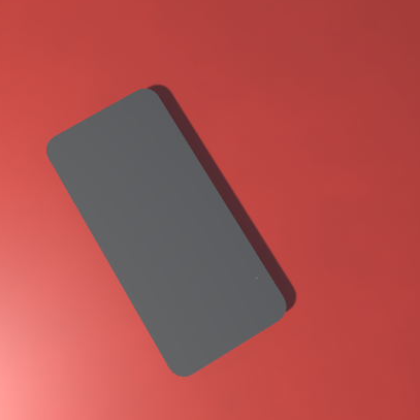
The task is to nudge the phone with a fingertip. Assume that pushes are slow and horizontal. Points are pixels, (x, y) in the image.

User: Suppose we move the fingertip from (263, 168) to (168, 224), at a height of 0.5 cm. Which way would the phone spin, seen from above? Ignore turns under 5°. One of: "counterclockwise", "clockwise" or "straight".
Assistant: straight
